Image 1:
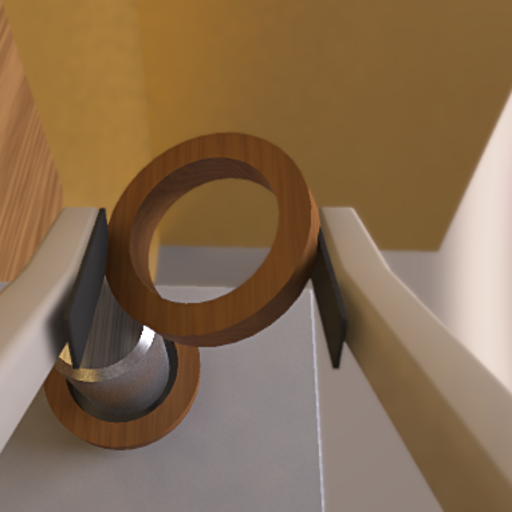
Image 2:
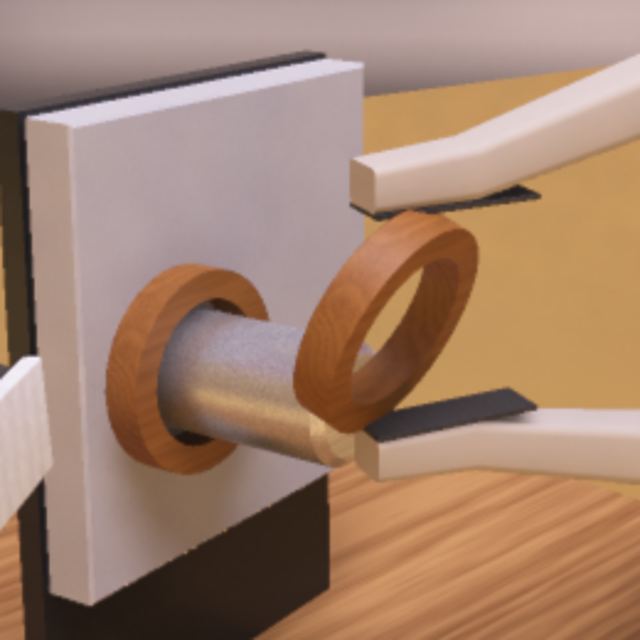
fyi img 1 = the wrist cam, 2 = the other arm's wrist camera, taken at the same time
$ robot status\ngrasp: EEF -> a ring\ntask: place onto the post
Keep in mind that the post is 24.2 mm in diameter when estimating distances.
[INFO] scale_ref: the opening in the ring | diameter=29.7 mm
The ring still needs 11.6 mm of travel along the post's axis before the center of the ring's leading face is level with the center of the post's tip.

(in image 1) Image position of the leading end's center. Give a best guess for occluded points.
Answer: (216, 244)

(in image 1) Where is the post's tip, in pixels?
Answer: (95, 320)

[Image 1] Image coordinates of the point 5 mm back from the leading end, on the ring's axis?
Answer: (206, 233)

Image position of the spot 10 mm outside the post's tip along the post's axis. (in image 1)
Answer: (85, 303)

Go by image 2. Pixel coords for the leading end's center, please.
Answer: (371, 309)

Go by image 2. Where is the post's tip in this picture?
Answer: (357, 406)

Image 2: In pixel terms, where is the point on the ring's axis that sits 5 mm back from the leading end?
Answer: (393, 323)

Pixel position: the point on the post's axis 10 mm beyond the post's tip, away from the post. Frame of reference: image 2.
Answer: (401, 417)

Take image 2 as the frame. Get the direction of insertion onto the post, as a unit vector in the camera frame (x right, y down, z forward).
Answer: [-0.88, -0.15, 0.46]

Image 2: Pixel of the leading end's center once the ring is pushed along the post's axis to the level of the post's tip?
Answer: (317, 298)

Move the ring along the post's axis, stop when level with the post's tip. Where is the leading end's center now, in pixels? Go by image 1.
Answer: (215, 268)

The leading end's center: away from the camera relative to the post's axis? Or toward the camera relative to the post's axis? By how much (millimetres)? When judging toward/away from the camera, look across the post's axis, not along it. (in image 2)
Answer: toward, 21 mm

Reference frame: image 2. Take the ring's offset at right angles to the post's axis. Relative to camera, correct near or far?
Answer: Far

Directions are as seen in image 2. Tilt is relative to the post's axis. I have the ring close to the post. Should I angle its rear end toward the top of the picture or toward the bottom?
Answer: Top

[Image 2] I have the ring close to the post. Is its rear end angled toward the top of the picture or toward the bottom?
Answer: Bottom

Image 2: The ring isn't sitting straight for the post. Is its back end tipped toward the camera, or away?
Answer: Away

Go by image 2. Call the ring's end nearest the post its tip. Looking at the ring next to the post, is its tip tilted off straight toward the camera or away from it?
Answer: Its tip is tilted off toward the camera.

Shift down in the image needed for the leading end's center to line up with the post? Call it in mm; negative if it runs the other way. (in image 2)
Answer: 18

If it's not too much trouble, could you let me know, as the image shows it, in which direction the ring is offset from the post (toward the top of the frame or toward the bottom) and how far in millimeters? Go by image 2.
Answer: Toward the top of the frame, 18 mm
